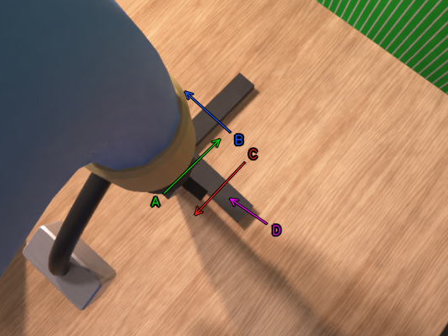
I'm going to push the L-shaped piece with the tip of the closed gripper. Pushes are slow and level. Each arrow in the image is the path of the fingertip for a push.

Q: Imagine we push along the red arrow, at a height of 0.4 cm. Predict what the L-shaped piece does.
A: It slides, and turns clockwise by about 35° (seen from above).
